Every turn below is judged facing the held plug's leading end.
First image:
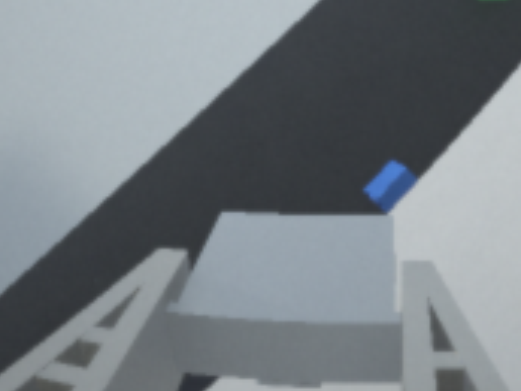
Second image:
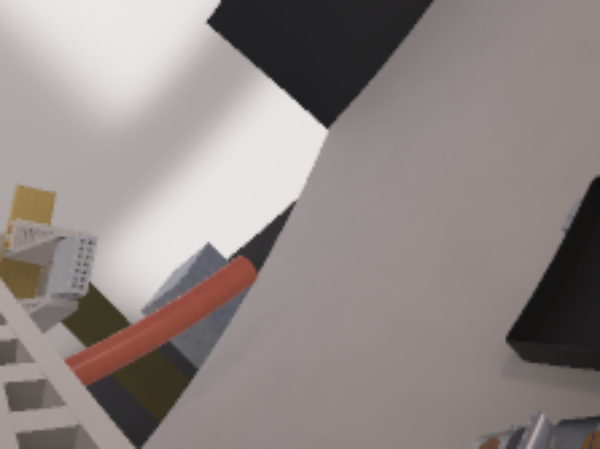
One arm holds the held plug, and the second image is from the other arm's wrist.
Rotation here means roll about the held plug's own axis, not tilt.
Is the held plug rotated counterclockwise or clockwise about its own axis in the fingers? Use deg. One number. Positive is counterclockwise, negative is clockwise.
-1
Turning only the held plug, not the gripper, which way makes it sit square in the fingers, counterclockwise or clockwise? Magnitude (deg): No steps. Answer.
counterclockwise, 1°
